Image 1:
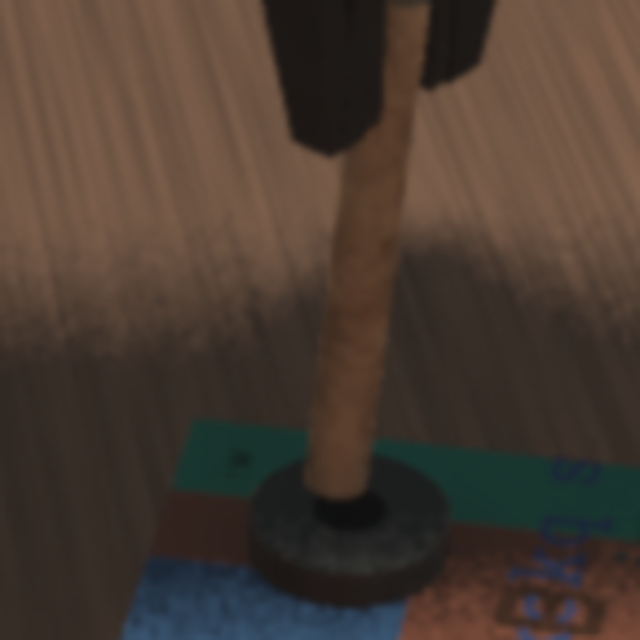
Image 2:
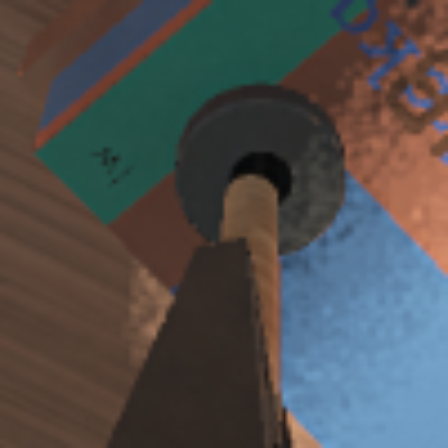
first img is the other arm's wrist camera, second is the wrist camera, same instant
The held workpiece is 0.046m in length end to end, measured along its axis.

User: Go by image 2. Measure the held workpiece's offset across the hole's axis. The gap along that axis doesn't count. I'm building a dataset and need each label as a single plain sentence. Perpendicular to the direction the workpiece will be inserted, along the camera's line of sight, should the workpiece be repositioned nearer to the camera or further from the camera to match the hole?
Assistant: It should be repositioned nearer to the camera.

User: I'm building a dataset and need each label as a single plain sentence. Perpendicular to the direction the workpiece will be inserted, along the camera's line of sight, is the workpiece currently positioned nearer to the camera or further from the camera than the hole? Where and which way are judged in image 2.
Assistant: It is positioned further from the camera.

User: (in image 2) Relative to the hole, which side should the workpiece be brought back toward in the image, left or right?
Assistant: Right

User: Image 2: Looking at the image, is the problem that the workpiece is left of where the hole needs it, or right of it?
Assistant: It's left of it.

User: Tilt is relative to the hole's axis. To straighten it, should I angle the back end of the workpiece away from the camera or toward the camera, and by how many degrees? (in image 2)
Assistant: Away from the camera, 7 degrees
